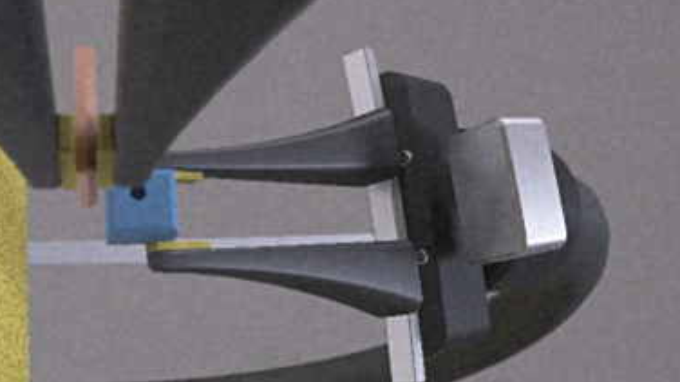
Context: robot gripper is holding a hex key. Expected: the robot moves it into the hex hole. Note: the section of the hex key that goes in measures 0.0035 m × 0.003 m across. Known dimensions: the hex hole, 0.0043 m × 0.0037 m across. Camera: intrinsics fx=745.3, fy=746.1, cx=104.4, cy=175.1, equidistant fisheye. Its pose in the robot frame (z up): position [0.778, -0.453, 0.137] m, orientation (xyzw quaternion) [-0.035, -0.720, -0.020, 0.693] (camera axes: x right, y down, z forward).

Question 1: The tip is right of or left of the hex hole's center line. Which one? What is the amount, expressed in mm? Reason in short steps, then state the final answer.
Tip at (89, 199), hex hole at (138, 192)
Gap along the axis ≈ 25.0 mm
Pushed straight in, it lands at (87, 223)
Its miss has a component of 51.3 px left
Scale that way ≈ 4.25 px/mm
Offset = 51.3 / 4.25 = 12.1 mm
Answer: 12.1 mm left
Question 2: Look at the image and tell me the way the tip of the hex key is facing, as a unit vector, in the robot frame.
[-0.97, 0.23, -0.06]
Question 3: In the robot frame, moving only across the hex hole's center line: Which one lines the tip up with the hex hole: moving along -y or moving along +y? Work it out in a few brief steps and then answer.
Move right ≈ 12.1 mm, along [-0.08, 0.04, 1.00]
Move down in the image ≈ -7.5 mm, along [0.32, 0.95, -0.01]
y: 12.1 × 0.04 + -7.5 × 0.95 = -6.6 mm
Answer: -y
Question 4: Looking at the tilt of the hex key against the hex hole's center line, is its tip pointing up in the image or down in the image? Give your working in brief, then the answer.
Tip at (89, 199)
30 mm back along its center line: (88, 177)
If it were straight, that would be at (93, 159)
The difference has a component of 18.3 px down in the image
At about 5.99 px/mm, that's 18.3 / 5.99 = 3.1 mm
Its back end leans asin(3.1 / 30) = 6° that way, so its tip points up in the image
Answer: Up
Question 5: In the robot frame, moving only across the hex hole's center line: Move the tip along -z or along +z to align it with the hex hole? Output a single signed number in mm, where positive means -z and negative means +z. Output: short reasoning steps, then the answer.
Move right ≈ 12.1 mm, along [-0.08, 0.04, 1.00]
Move down in the image ≈ -7.5 mm, along [0.32, 0.95, -0.01]
z: 12.1 × 1.0 + -7.5 × -0.01 = 12.2 mm
Answer: -12.2
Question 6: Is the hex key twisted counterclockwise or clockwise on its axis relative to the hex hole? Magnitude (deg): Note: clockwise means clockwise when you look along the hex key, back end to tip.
Unclear from this view: probably between 23° clockwise and 6° counterclockwise. A closer look or another angle would help.
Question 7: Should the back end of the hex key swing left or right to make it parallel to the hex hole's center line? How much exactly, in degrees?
2° right
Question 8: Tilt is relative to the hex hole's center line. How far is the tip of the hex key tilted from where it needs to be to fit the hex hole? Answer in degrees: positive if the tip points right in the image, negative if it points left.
+2°
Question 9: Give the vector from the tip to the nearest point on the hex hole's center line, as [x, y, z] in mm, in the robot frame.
[-3.4, -6.6, 12.1]
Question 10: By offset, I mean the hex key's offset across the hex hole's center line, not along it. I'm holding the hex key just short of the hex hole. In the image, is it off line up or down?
down
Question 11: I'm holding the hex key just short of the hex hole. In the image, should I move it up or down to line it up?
up
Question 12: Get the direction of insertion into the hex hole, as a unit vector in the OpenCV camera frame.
[-0.04, 0.25, 0.97]
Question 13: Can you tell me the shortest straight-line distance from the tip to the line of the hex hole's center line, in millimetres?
14.2
